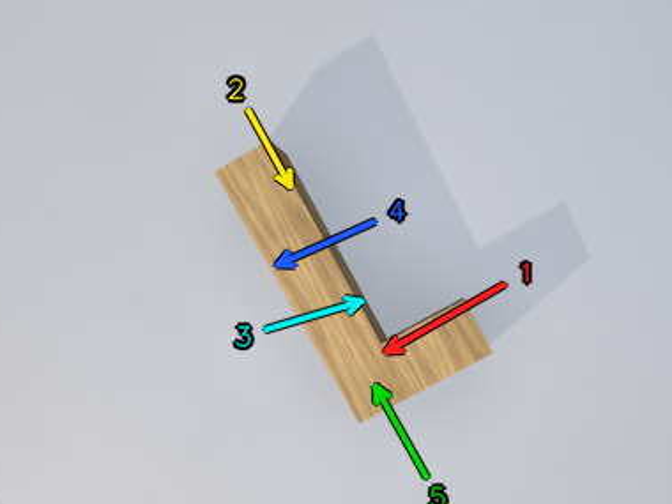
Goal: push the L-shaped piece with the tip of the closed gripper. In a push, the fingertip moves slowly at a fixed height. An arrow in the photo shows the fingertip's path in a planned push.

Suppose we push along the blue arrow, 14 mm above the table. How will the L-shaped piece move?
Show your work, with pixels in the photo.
The push goes from (374, 221) to (277, 264).
In the photo, it goes mostly left.
The center of mass is at (352, 303).
The push's line passes above the center of mass.
Pushing left, above the center of mass, turns it counterclockwise.
Answer: It slides, and turns counterclockwise by about 35° (seen from above).
